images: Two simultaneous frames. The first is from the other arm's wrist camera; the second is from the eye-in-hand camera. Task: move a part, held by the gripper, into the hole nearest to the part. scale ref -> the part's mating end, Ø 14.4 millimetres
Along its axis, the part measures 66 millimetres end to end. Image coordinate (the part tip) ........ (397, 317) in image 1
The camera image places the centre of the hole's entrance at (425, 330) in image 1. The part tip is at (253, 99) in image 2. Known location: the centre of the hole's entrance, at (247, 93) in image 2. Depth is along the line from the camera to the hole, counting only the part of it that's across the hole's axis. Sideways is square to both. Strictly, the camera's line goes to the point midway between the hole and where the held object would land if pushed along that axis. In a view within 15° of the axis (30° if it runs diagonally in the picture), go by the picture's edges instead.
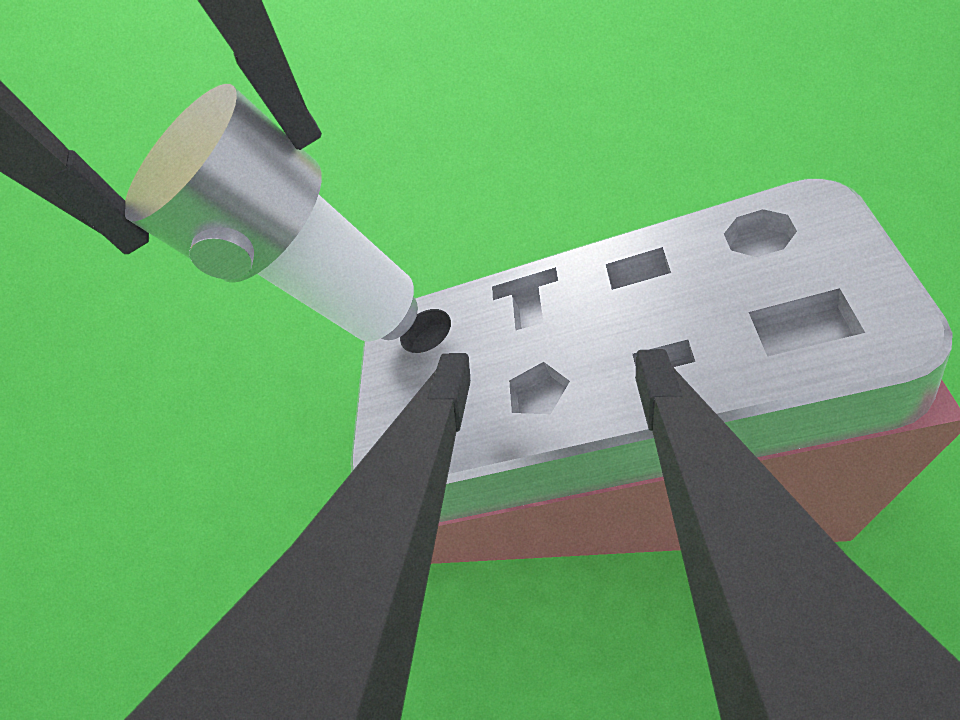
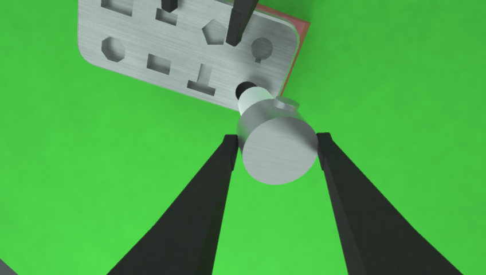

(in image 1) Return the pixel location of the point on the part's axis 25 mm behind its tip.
(331, 267)

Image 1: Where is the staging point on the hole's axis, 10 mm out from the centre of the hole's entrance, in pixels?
(409, 307)

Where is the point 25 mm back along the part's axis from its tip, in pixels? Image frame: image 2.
(261, 115)

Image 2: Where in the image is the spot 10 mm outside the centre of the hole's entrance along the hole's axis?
(246, 98)

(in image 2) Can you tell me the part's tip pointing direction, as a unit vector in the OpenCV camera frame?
[-0.14, -0.45, 0.88]

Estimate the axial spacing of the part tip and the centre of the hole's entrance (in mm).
7.1

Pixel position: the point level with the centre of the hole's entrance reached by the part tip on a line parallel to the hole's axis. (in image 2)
(254, 96)

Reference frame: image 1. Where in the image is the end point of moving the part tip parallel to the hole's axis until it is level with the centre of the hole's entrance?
(409, 333)

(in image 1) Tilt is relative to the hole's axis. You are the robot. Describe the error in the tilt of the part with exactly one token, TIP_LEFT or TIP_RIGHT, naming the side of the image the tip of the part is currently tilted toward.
TIP_RIGHT

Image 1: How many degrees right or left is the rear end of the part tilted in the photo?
14° left.

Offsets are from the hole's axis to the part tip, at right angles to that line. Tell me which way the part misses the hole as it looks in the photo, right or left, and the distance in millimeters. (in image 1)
Left, 4.1 millimeters

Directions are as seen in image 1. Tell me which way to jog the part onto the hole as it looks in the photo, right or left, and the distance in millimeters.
Right, 4.1 millimeters

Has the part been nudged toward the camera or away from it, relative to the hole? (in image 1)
Away from it

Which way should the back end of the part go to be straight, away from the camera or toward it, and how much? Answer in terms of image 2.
Away from the camera, 4 degrees.

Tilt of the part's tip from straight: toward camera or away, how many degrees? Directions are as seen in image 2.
Away, 4°

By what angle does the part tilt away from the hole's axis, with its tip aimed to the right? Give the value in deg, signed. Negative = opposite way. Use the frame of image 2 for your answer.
-13

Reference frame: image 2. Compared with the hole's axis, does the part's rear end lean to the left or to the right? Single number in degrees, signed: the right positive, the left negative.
13
